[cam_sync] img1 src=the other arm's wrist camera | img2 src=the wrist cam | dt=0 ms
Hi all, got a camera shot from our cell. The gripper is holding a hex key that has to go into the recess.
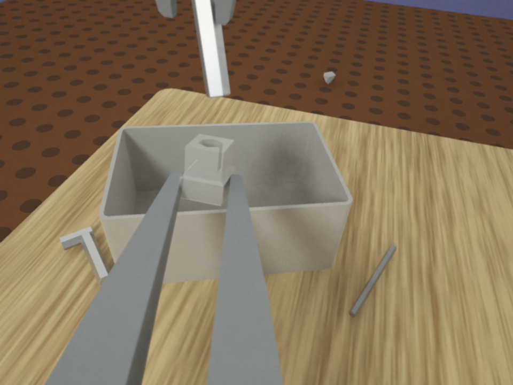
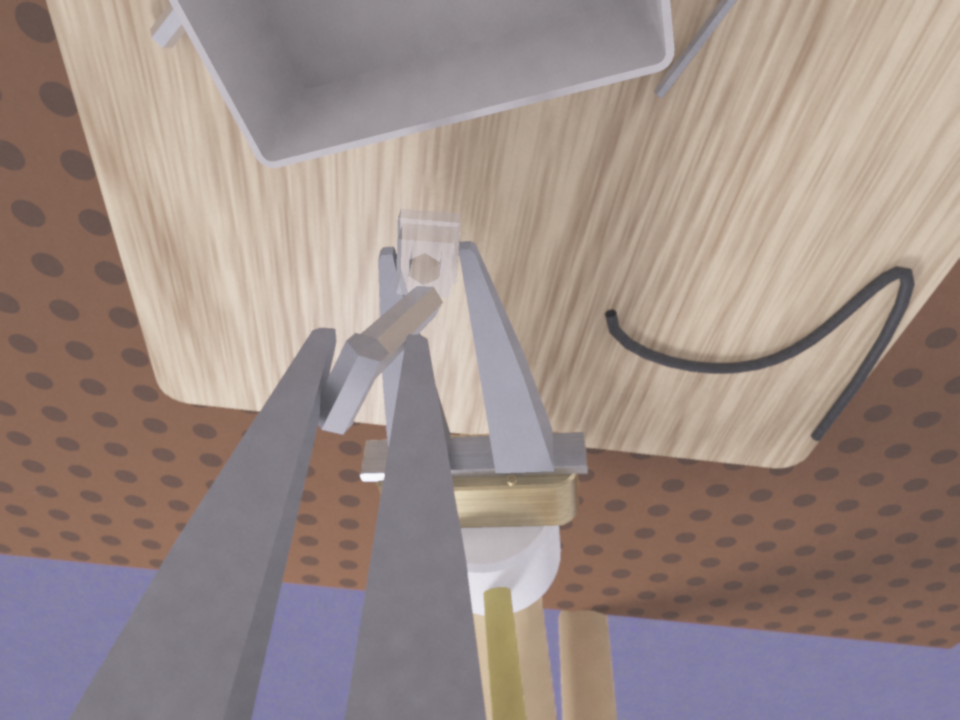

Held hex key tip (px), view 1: (218, 96)
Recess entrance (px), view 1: (210, 143)
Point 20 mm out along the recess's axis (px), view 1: (213, 95)
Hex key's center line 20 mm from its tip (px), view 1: (210, 42)
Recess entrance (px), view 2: (424, 269)
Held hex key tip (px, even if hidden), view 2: (426, 300)
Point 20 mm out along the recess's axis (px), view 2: (418, 297)
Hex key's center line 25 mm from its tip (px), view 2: (393, 331)
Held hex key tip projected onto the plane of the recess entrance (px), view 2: (431, 271)
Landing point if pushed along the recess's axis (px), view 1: (215, 144)

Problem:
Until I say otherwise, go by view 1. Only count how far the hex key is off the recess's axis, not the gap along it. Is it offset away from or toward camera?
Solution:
Toward

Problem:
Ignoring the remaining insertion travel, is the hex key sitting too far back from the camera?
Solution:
No.

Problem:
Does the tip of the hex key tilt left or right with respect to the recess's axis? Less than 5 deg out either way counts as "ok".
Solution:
Right

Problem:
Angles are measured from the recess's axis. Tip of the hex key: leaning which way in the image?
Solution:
Right

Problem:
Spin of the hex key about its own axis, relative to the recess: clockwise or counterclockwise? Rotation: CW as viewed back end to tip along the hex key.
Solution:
Clockwise

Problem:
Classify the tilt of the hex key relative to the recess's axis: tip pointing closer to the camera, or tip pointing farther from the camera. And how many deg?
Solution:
10.0 deg closer

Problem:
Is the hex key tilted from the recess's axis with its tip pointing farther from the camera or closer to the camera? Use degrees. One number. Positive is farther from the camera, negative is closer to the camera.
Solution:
-10.0

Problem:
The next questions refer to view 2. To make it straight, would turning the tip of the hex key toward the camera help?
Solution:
Yes

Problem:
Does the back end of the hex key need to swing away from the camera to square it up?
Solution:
Yes
